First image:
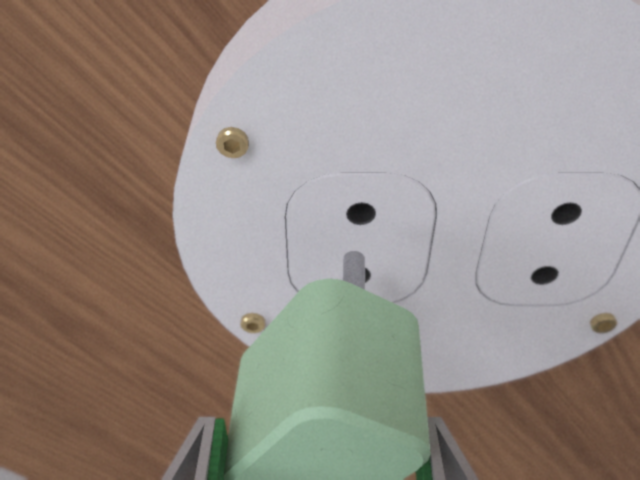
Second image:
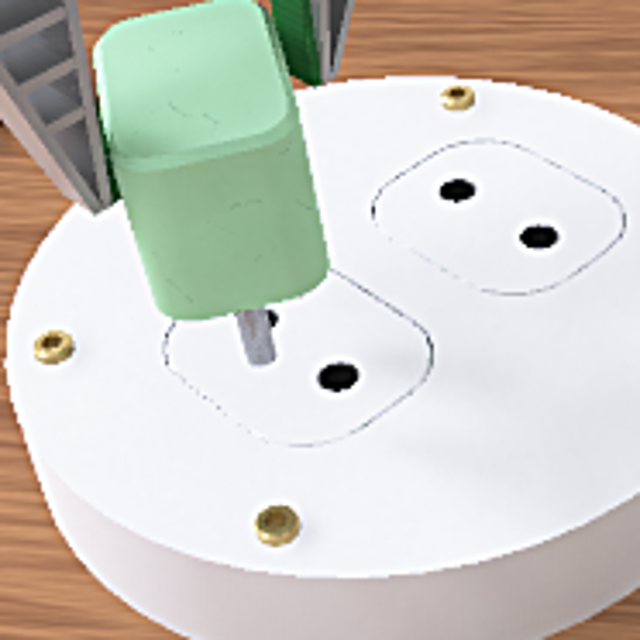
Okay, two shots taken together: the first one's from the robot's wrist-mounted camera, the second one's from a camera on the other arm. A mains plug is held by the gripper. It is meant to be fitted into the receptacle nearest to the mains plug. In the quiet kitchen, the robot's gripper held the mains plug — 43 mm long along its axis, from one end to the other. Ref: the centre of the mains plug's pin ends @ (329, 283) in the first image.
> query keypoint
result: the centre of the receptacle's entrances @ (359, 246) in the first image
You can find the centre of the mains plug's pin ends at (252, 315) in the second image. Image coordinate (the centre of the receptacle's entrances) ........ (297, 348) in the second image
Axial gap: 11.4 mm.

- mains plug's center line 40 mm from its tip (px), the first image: (320, 460)
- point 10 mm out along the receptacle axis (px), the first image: (361, 278)
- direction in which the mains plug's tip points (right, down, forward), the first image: [0.05, -0.67, 0.74]
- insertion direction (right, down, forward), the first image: [0.00, -0.68, 0.73]
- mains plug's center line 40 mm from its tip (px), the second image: (195, 91)
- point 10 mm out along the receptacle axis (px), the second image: (288, 299)
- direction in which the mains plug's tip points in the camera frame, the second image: [0.10, 0.71, 0.70]
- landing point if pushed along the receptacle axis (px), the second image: (263, 371)
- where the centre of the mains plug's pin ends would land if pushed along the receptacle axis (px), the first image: (328, 246)
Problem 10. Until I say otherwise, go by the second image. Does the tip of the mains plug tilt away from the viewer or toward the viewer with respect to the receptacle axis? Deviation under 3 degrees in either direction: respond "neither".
neither
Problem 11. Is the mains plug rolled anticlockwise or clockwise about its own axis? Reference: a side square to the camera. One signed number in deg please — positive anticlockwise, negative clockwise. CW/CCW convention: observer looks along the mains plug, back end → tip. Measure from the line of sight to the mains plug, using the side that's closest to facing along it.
-1
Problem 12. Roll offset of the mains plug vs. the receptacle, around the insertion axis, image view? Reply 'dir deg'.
cw 31
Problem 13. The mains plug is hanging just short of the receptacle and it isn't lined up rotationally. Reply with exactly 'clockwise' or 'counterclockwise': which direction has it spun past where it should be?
clockwise
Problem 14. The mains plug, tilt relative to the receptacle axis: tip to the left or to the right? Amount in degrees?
right, 2 degrees
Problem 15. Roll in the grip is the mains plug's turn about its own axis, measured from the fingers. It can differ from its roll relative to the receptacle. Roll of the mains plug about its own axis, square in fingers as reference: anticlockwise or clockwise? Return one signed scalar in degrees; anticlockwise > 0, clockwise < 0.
-31
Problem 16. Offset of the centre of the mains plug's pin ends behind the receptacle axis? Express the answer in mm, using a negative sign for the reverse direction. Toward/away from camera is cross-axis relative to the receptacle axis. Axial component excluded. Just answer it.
-4
